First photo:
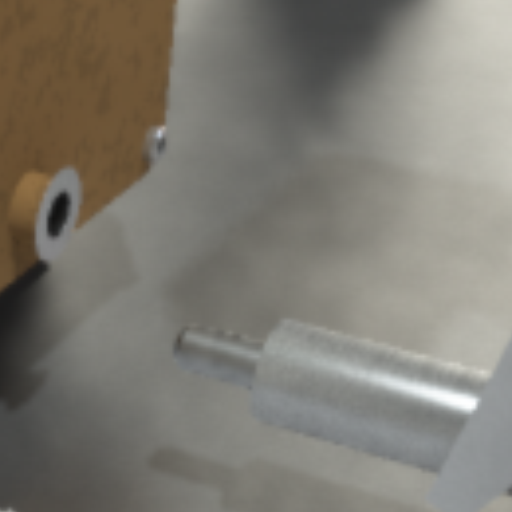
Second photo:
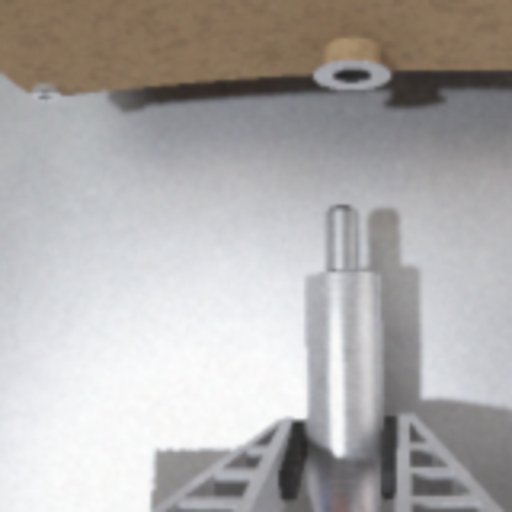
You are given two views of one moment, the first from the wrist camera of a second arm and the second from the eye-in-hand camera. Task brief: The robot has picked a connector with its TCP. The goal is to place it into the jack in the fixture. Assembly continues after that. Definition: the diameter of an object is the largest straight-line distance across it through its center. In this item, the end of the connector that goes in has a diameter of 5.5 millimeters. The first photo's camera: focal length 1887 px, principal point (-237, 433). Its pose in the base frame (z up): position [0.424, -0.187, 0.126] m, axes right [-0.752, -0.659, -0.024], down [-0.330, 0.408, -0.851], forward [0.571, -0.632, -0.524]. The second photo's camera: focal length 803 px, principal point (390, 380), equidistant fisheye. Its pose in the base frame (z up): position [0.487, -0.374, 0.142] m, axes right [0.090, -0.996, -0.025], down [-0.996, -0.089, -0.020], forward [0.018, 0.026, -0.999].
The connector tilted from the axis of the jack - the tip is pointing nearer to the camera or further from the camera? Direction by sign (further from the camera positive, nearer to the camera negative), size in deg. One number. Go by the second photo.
0

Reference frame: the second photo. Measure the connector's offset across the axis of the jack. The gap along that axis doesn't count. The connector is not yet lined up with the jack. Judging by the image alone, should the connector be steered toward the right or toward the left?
Toward the right

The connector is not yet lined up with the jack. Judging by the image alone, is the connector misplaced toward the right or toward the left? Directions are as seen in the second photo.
Toward the left

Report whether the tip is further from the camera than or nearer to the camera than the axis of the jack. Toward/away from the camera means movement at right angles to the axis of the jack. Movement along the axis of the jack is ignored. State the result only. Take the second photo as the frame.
Further

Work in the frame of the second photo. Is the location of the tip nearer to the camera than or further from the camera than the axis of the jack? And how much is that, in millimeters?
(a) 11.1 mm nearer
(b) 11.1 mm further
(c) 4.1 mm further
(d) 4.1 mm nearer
b
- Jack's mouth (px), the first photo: (58, 214)
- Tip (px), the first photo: (180, 344)
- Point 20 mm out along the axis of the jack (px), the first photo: (217, 254)
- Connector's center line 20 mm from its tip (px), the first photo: (349, 391)
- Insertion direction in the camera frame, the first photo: [-0.82, -0.28, 0.50]
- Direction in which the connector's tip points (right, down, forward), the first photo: [-0.82, -0.28, 0.50]
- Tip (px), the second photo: (341, 207)
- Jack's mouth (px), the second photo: (352, 75)
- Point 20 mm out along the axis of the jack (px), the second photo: (353, 204)
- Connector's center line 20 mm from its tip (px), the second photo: (343, 334)
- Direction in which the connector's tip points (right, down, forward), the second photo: [-0.02, -1.00, 0.02]
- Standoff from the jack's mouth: 17.8 mm
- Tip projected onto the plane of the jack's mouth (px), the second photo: (341, 102)
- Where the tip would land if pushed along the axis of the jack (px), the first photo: (42, 305)

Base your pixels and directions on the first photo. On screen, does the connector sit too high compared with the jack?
No
